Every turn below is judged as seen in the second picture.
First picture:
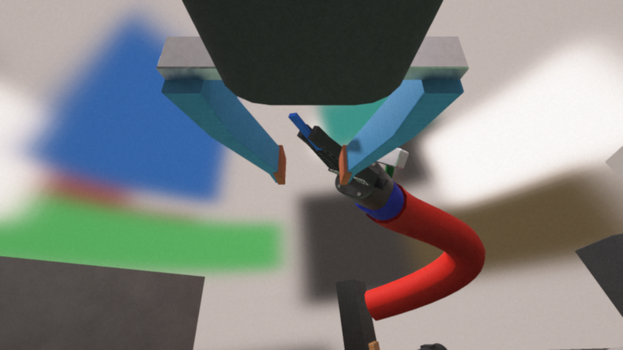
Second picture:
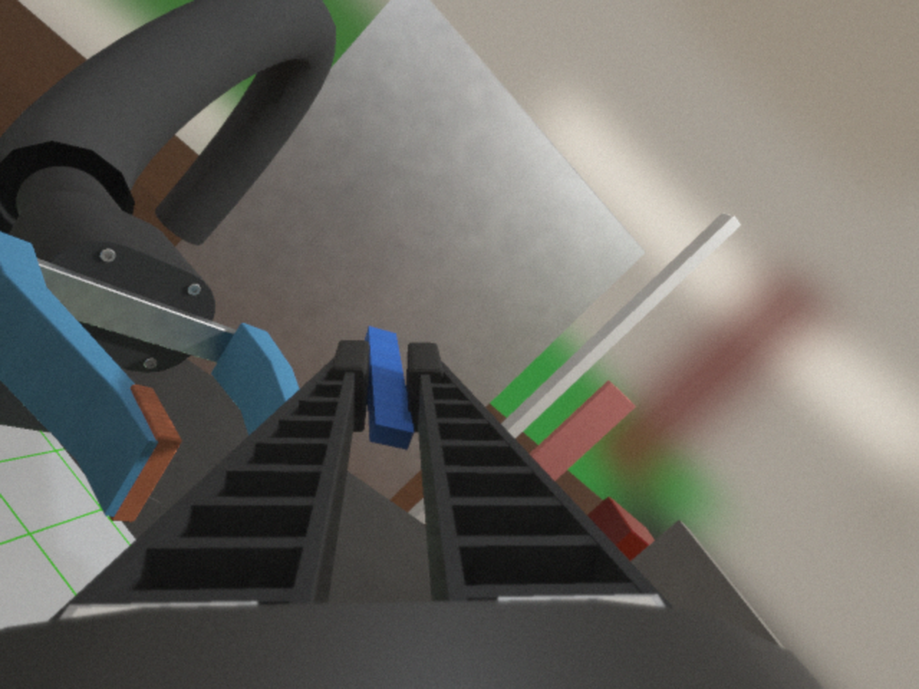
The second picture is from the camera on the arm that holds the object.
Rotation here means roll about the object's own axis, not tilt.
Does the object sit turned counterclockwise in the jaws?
No
